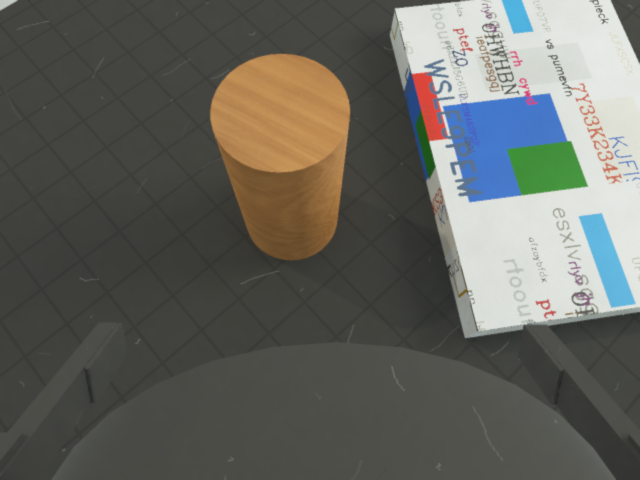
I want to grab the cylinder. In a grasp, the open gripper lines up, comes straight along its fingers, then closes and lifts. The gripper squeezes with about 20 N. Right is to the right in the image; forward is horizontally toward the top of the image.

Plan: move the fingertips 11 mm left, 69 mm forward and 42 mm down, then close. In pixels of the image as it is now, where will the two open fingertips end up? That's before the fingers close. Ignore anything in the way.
(160, 173) and (422, 175)

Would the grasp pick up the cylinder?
Yes
